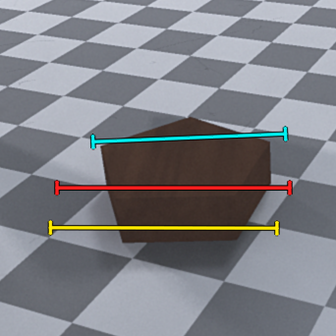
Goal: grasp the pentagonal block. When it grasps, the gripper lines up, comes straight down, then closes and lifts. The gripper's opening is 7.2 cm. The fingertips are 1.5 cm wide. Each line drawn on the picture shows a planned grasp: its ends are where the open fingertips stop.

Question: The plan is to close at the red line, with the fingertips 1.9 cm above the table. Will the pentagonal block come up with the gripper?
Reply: No
